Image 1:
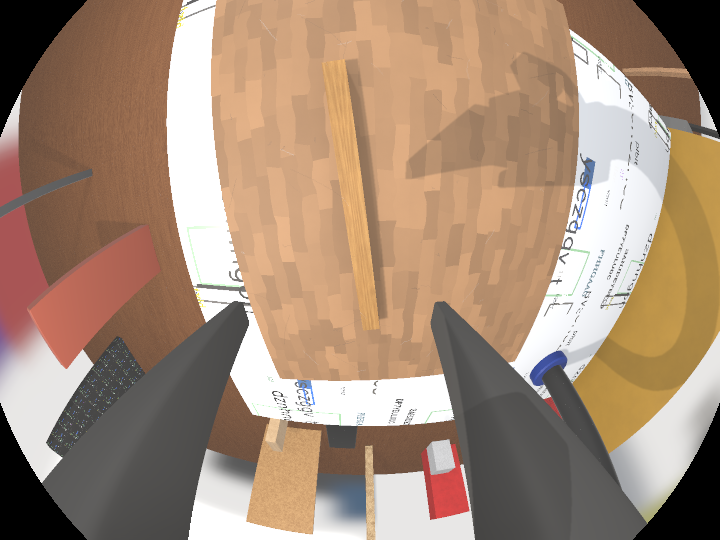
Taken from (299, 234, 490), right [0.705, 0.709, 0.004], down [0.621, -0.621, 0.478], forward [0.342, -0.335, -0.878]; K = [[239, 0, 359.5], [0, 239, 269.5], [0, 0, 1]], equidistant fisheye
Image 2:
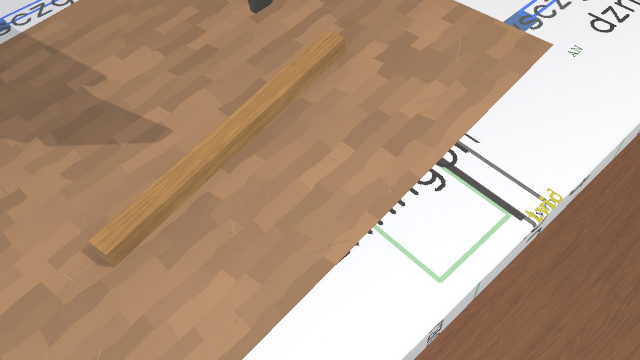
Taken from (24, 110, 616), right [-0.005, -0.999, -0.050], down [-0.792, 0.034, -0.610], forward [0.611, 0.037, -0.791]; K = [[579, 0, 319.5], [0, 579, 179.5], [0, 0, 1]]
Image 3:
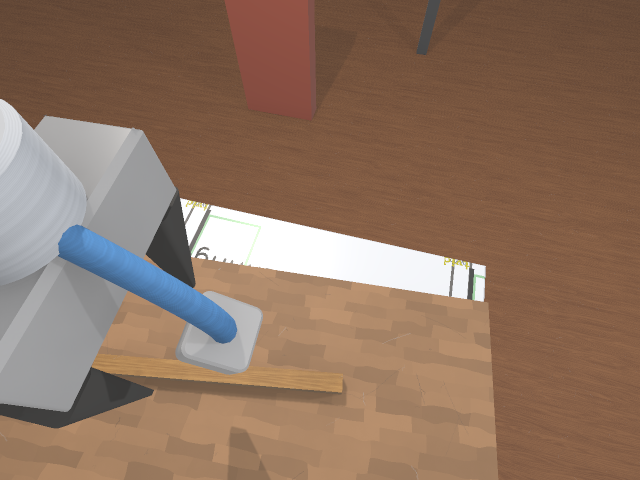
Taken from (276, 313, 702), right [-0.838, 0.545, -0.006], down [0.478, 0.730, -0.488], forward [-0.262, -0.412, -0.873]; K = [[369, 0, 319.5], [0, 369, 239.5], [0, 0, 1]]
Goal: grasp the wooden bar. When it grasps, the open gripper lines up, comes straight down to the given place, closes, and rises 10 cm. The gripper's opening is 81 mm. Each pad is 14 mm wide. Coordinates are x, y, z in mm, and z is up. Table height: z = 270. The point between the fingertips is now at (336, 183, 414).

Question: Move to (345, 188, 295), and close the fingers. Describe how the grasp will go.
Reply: The fingers miss it, and close on air.

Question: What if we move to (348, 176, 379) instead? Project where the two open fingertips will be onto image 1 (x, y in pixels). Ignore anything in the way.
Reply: (278, 293) and (419, 292)

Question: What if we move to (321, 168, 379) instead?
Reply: (237, 273) and (377, 272)

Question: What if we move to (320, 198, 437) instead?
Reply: (201, 301) and (461, 302)

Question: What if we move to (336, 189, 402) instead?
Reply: (261, 289) and (437, 288)
